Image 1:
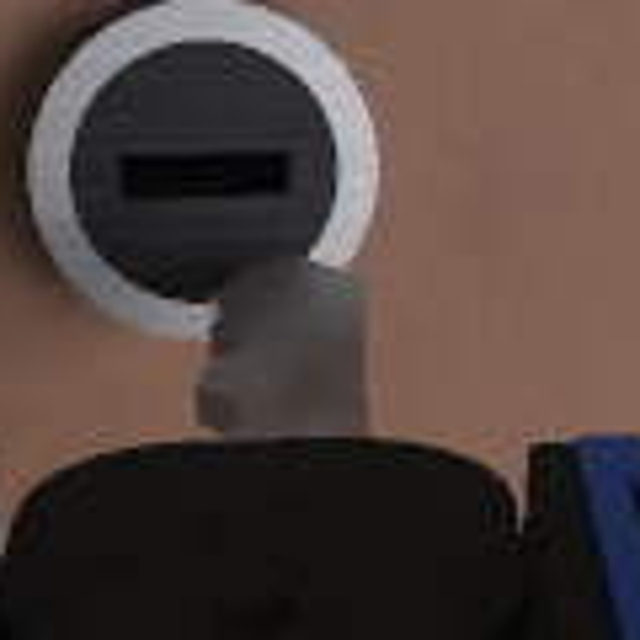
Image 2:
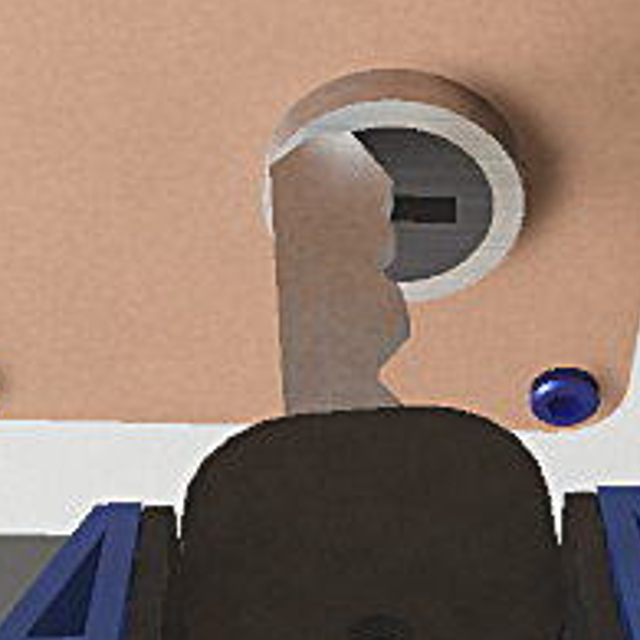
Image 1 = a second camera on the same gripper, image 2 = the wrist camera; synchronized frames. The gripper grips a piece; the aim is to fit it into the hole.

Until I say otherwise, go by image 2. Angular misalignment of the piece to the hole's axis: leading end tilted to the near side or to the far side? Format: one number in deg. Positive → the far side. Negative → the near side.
0
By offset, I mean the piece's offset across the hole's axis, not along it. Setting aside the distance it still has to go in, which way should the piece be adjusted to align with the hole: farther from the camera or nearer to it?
Farther
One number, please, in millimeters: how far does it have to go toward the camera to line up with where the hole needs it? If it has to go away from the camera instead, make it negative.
-5.8 mm
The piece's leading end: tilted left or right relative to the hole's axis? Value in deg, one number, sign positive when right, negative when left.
-6
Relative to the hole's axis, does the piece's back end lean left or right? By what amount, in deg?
right, 6°
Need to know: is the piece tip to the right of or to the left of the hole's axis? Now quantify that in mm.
left, 4.7 mm
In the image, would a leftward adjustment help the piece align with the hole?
No
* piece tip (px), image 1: [284, 277]
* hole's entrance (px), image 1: [204, 175]
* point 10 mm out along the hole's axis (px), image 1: [214, 232]
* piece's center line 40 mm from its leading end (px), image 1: [261, 603]
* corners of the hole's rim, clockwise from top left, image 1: [118, 155], [289, 150], [289, 194], [120, 200]
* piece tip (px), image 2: [331, 144]
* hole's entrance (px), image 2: [392, 208]
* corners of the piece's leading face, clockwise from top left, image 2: [312, 134], [350, 131], [351, 155], [313, 157]
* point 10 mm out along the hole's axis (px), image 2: [389, 304]
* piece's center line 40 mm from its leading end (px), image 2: [374, 603]
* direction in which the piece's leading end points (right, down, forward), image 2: [-0.08, -0.82, 0.56]
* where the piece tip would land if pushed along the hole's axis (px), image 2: [332, 142]
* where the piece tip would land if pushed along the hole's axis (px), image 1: [284, 275]
